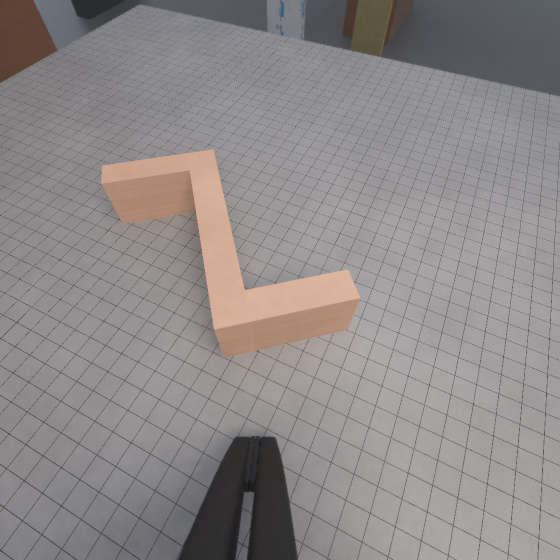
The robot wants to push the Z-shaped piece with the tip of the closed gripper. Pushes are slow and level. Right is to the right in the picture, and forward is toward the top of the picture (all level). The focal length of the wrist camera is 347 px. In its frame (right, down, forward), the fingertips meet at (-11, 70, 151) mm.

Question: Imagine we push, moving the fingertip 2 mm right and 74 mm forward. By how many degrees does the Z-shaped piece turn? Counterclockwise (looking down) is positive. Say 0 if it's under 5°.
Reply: 7
